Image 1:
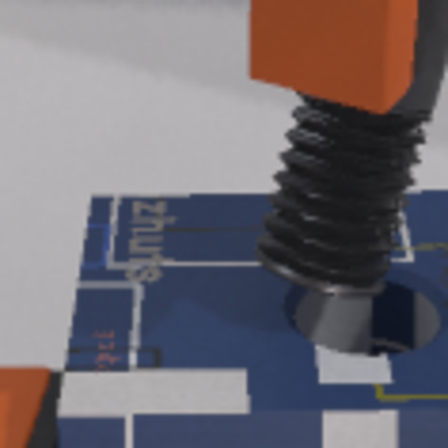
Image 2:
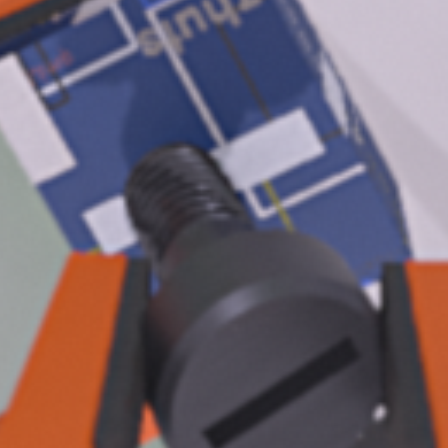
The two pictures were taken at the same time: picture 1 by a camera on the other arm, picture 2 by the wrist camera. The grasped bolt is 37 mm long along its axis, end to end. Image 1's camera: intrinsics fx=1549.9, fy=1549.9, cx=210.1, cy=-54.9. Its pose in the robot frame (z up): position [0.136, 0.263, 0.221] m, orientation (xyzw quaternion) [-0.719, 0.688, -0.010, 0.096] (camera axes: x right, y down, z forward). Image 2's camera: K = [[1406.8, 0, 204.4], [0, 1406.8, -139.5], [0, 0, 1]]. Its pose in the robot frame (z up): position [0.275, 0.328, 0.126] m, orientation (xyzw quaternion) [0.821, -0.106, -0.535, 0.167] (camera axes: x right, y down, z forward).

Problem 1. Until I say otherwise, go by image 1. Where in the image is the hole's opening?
(367, 307)
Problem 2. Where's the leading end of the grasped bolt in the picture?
(318, 273)
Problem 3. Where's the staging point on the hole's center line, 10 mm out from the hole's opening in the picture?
(368, 204)
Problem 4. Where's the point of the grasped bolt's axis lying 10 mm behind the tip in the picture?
(348, 162)
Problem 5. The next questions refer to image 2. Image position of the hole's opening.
(185, 208)
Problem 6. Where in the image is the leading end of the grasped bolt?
(171, 186)
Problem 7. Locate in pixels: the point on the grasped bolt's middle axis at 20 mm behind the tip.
(225, 287)
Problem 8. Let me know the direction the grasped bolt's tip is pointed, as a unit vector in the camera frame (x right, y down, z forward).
[-0.29, -0.30, 0.91]
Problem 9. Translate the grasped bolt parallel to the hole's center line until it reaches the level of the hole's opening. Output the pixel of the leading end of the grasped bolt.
(173, 175)
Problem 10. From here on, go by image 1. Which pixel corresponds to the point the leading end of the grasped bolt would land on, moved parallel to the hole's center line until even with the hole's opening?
(317, 303)
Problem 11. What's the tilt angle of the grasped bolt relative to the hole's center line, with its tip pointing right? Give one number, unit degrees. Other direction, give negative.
-14
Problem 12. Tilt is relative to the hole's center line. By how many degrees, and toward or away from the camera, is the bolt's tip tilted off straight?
15 degrees, toward the camera.
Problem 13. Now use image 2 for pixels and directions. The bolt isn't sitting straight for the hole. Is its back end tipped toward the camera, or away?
Away
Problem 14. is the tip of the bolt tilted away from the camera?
no
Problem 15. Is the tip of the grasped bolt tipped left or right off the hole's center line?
Left
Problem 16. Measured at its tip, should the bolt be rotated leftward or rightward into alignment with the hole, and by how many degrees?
Rightward, 20°
